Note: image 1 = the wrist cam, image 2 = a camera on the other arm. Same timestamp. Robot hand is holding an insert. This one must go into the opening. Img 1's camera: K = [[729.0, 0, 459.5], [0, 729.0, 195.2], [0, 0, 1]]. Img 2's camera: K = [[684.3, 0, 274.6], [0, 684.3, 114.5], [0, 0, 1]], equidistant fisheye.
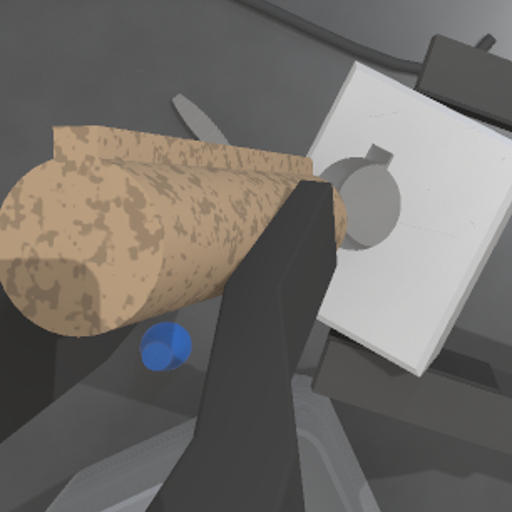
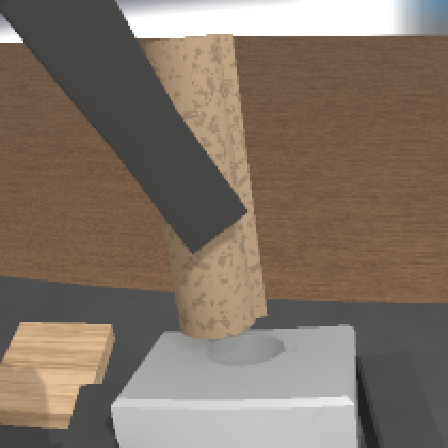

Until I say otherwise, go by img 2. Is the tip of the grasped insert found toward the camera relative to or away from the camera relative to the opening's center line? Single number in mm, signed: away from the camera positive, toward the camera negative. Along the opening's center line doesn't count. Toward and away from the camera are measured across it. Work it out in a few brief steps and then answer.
Img 2: tip at [217, 323], opening at [245, 349]
Img 1: tip at [301, 220], opening at [355, 203]
Let g be the gap along the axis, d the offset away from img 2's camera, and s the offset to the right in img 2
s ≈ -6.0 mm
In img 2 it looks 7.2 mm out along the axis: 0.92 g + 0.39 d + 0.01 s = 7.2
In img 1 it looks 10.4 mm out along the axis: 0.27 g + 0.95 d - 0.18 s = 10.4
Solving: g = 4.2 mm, d = 8.6 mm
Answer: 8.6
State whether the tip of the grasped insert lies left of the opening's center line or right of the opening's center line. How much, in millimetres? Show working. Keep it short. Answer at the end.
Tip at [217, 323], opening at [245, 349]
Gap along the axis ≈ 4.2 mm
Pushed straight in, it lands at [219, 338]
Its miss has a component of 24.2 px left
Scale that way ≈ 4.01 px/mm
Offset = 24.2 / 4.01 = 6.0 mm
Answer: left, 6.0 mm
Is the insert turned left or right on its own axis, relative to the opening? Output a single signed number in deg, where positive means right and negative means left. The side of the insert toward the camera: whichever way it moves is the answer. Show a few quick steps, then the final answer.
Across its tip, its midline runs from [176, 333] to [258, 313]
Matched to the opening, that would run from [176, 325] to [260, 321]
So it's rolled about 28° right
Answer: 28
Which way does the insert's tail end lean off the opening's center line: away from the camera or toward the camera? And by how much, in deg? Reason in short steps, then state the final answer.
If it were straight, the insert would be seen about 69° from end-on
It's seen about 68° from end-on
Its tail end leans 69 - 68 = 1° toward the camera, so its tip points away from the camera
Answer: toward, 1 degree
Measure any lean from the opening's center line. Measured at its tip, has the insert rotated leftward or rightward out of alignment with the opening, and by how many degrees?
Rightward, 2°
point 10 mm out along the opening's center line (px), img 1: [341, 202]
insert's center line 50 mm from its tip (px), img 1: [179, 234]
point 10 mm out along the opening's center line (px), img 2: [241, 311]
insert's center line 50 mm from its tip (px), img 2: [190, 129]
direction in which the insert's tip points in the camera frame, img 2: [0.12, 0.99, 0.09]
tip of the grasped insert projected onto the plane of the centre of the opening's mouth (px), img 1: [308, 220]
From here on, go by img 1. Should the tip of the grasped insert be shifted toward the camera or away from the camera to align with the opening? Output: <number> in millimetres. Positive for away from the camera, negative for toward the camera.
-9.9
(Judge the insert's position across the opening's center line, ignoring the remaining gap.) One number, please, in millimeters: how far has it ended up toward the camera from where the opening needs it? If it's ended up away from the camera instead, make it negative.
-9.9 mm
